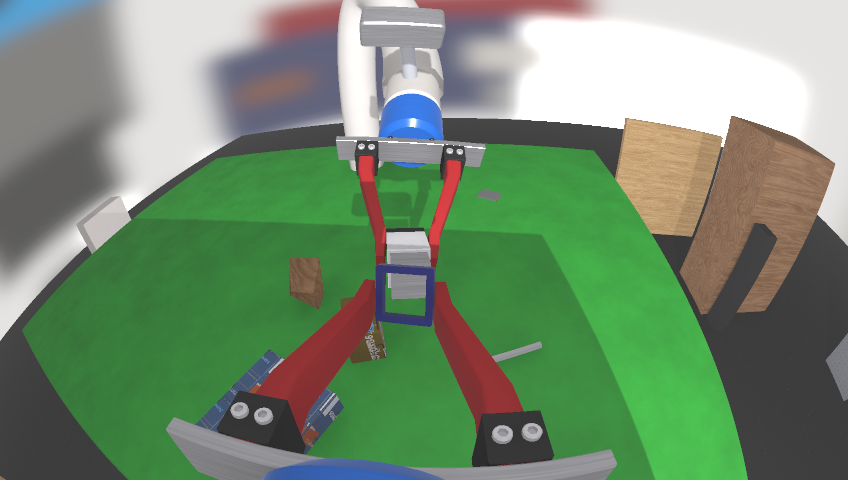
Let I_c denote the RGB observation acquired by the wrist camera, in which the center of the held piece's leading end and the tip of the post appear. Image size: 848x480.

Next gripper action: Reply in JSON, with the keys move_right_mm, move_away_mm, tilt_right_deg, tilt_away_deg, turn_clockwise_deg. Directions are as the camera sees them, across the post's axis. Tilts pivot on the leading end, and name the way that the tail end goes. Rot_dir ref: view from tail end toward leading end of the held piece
{"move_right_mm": 3.4, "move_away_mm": 1.7, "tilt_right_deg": 17, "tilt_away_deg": 18, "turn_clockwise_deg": 0}
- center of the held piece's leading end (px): (406, 293)
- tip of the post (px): (410, 281)
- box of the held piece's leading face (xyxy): [379, 263, 436, 323]
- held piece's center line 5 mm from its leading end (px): (403, 295)
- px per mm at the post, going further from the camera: 1.5
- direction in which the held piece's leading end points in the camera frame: [0.21, -0.08, 0.97]
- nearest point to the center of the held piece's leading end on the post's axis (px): (413, 295)
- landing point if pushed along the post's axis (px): (404, 280)
